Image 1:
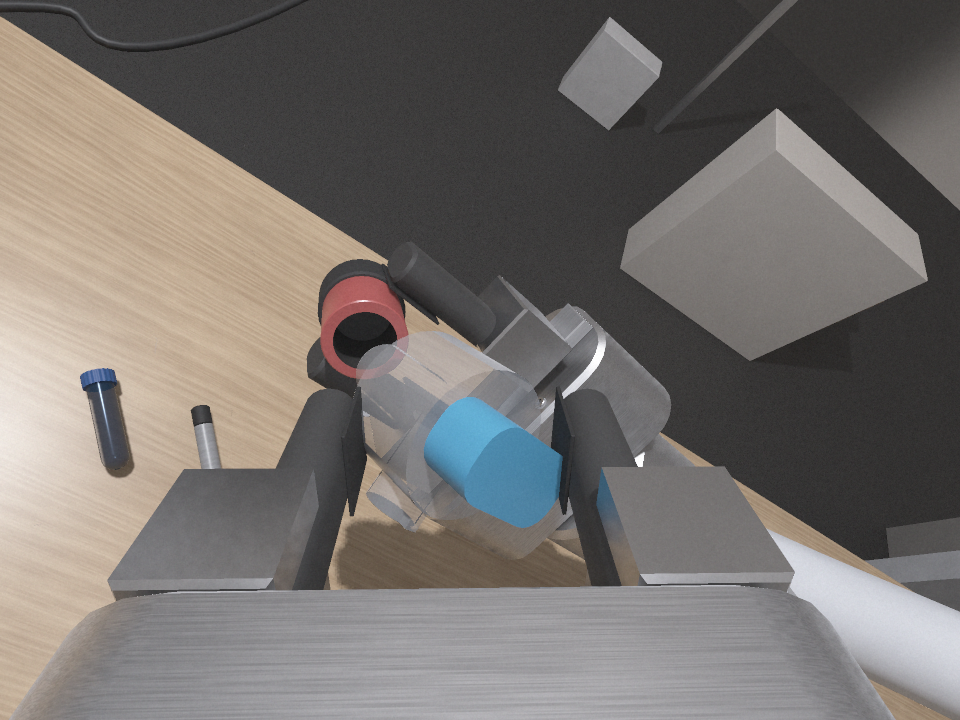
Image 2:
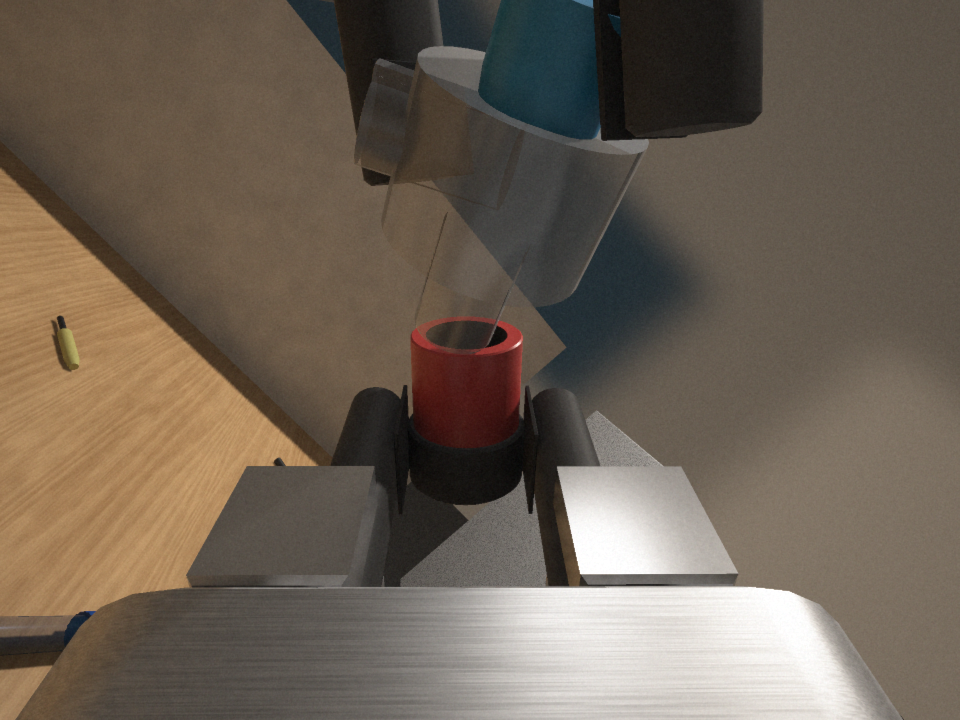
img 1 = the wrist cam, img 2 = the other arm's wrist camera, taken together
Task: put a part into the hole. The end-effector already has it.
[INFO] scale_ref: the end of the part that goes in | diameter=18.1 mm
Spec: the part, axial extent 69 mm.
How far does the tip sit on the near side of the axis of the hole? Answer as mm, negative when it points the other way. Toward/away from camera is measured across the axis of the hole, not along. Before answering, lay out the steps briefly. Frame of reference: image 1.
Image 1: tip at (380, 370), hole at (365, 341)
Image 2: tip at (452, 328), hole at (466, 334)
Let g be the gap along the axis, d the offset away from image 1's camera, and s the offset to the right in image 1
s ≈ 3.6 mm
In image 1 it looks 9.4 mm out along the axis: 0.41 g + 0.91 d - 0.02 s = 9.4
In image 2 it looks 1.2 mm out along the axis: 0.94 g - 0.25 d - 0.24 s = 1.2
Solving: g = 4.4 mm, d = 8.4 mm
Final answer: -8.4
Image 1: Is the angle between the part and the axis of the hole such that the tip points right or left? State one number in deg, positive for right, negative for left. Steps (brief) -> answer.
Tip at (380, 370)
50 mm back along its center line: (473, 443)
If it were straight, that would be at (394, 464)
The difference has a component of 82.1 px right
At about 4.05 px/mm, that's 82.1 / 4.05 = 20.3 mm
Its tail end leans asin(20.3 / 50) = 24° that way, so its tip points left
Final answer: -24
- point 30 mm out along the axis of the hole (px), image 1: (370, 387)
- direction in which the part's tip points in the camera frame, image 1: [-0.59, -0.36, 0.72]
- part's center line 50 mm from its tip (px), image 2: (531, 109)
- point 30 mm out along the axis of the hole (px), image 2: (467, 208)
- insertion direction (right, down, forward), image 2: [-0.01, 0.92, 0.39]
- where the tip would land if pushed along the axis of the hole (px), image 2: (452, 347)
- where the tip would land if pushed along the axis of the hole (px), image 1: (379, 363)
